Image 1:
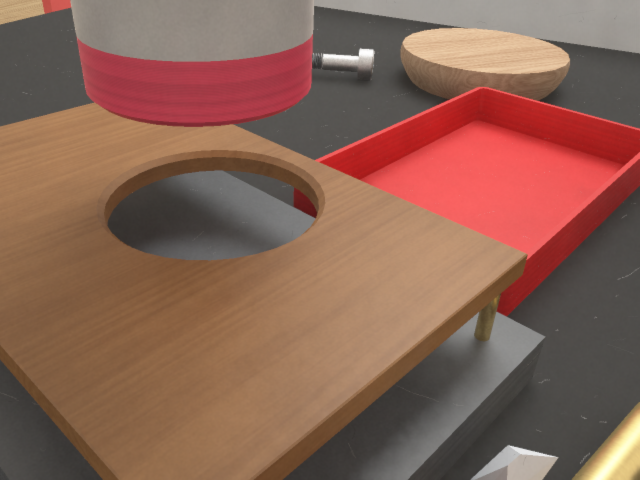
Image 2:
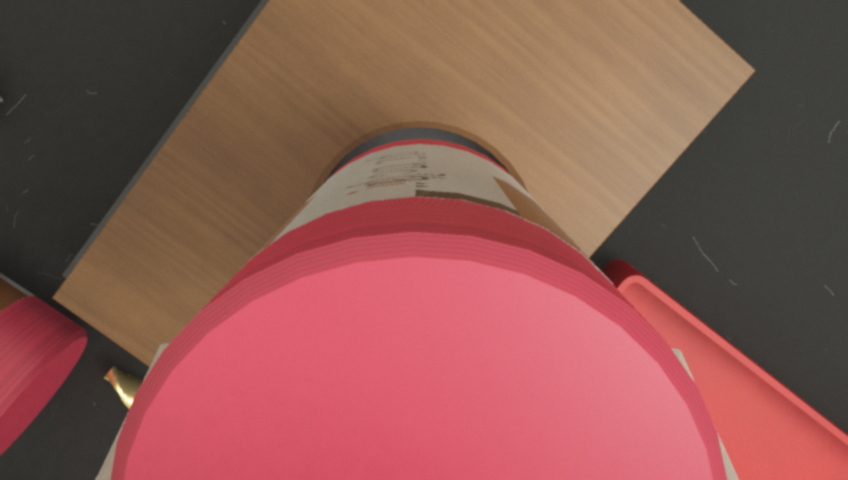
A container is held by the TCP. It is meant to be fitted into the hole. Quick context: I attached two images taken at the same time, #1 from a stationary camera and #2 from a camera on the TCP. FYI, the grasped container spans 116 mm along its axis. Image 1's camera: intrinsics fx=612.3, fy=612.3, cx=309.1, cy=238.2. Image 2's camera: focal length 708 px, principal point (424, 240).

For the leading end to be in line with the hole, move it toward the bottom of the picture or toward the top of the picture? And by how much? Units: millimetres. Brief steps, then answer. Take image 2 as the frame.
Leading end at (421, 263), hole at (419, 239)
Gap along the axis ≈ 36.6 mm
Pushed straight in, it lands at (422, 234)
Its miss has a component of 5.7 px toward the top of the picture
Scale that way ≈ 3.11 px/mm
Offset = 5.7 / 3.11 = 1.8 mm
=> 1.8 mm down
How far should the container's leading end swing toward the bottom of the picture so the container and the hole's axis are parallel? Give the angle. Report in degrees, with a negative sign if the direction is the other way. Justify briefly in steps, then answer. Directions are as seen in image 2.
Leading end at (421, 263)
50 mm back along its center line: (421, 328)
If it were straight, that would be at (421, 328)
The difference has a component of 0.1 px toward the top of the picture
At about 4.88 px/mm, that's 0.1 / 4.88 = 0.0 mm
Its tail end leans asin(0.0 / 50) = 0° that way
=> 0
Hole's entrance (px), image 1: (213, 196)
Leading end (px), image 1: (201, 87)
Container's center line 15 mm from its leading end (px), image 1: (198, 36)
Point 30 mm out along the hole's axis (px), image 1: (208, 109)
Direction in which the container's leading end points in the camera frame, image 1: [-0.03, 0.84, 0.54]
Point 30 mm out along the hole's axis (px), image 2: (419, 263)
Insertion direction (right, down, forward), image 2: [0.00, -0.22, 0.98]
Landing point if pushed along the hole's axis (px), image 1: (208, 195)
